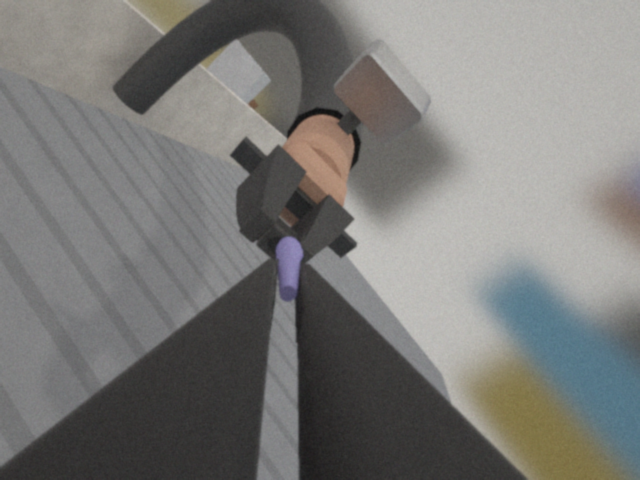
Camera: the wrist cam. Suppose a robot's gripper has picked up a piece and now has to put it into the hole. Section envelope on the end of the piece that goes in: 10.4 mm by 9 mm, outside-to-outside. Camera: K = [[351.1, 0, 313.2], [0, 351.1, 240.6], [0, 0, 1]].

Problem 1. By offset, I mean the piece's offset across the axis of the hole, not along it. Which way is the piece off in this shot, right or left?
It's off to the right.

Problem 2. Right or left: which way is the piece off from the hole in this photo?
It's off to the right.

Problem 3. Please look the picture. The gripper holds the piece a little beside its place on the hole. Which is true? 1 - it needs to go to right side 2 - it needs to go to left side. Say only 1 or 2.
2

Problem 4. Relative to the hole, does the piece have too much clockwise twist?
No.

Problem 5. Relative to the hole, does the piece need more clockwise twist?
Yes.

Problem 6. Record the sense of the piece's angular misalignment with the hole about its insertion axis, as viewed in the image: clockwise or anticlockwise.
anticlockwise

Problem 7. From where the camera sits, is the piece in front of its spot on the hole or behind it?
in front
